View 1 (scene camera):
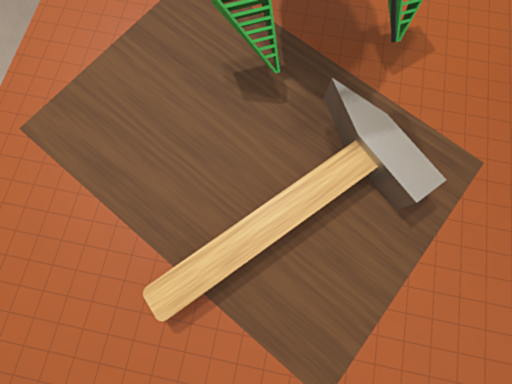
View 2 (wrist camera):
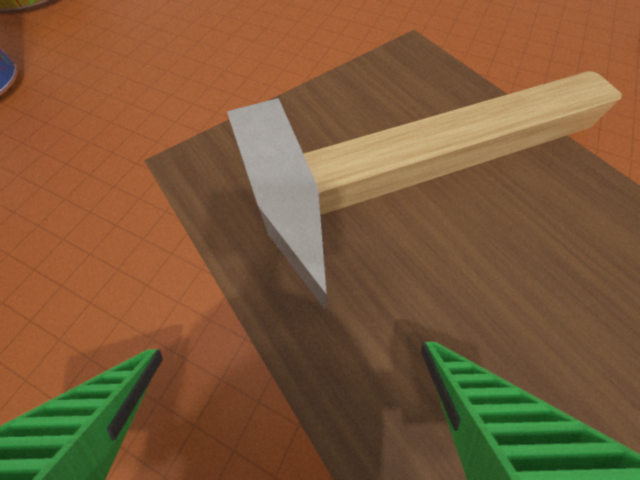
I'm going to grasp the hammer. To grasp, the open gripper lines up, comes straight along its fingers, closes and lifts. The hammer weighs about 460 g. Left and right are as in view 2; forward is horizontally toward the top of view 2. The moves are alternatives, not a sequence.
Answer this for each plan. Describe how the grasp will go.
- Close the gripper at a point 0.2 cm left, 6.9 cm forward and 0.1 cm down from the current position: It's held firmly, and lifts cleanly.
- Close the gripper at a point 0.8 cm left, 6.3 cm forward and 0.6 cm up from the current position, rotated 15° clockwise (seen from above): It slips out as the fingers close.
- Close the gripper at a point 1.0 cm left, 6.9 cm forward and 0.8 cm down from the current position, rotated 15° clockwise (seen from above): It's held firmly, and lifts cleanly.
